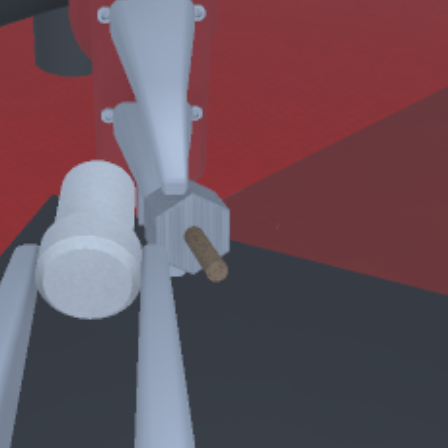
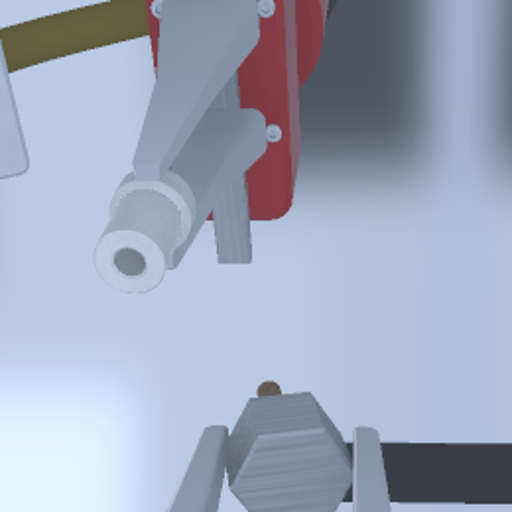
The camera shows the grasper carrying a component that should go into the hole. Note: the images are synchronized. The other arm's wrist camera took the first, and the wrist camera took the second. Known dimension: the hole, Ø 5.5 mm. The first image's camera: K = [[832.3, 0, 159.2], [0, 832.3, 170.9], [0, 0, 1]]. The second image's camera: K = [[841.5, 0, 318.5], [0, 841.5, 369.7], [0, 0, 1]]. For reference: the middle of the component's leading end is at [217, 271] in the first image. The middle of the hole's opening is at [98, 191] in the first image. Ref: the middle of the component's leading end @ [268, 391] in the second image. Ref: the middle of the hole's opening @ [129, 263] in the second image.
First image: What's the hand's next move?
Swing the component's back end 12 degrees right and 13 degrees to the near side, pivoting on its tip. Move the component 21.7 mm left and 23.9 mm to the near side. Then slide it straight in.
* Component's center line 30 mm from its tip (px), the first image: [180, 216]
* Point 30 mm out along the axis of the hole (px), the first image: [108, 110]
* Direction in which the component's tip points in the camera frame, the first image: [0.21, 0.31, -0.93]
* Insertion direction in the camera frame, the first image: [0.00, 0.52, -0.85]
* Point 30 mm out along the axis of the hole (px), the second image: [82, 366]
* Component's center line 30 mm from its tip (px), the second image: [293, 476]
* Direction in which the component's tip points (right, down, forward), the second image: [-0.17, -0.40, 0.90]
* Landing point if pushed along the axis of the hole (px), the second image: [272, 365]
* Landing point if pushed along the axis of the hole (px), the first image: [219, 298]
